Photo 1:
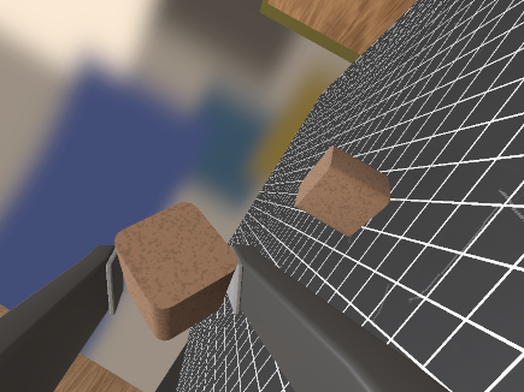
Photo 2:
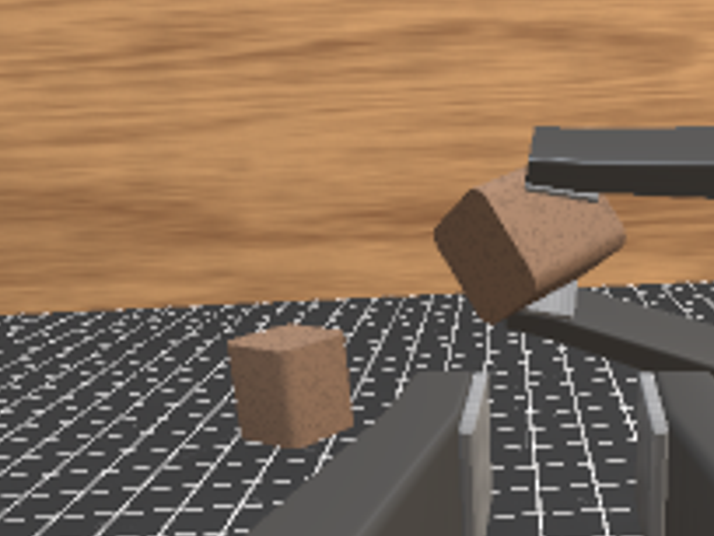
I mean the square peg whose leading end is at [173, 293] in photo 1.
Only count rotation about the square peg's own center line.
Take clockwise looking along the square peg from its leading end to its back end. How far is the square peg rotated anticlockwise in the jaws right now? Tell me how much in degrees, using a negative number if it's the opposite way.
-32
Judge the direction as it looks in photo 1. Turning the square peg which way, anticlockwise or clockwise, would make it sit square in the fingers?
clockwise
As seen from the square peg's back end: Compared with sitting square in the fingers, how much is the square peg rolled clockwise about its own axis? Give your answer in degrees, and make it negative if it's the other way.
-32
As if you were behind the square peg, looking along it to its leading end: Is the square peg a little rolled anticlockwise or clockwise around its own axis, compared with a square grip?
anticlockwise
